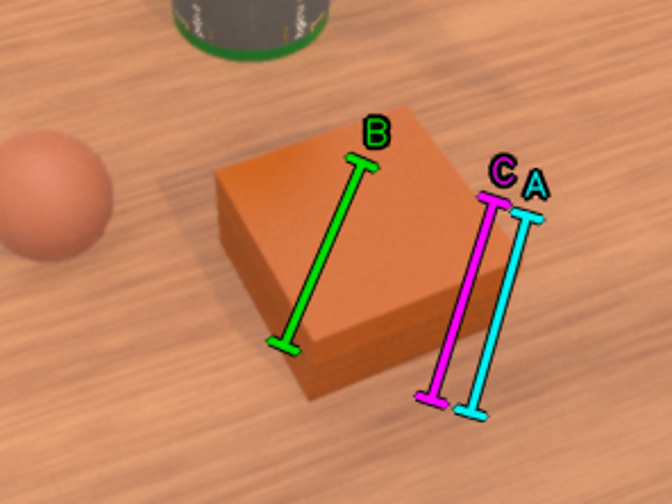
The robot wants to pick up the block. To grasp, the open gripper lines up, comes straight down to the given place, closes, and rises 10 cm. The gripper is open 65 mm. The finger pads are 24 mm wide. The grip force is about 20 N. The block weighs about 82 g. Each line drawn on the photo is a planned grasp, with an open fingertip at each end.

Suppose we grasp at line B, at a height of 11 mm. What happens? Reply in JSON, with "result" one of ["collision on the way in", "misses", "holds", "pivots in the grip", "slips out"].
{"result": "collision on the way in"}
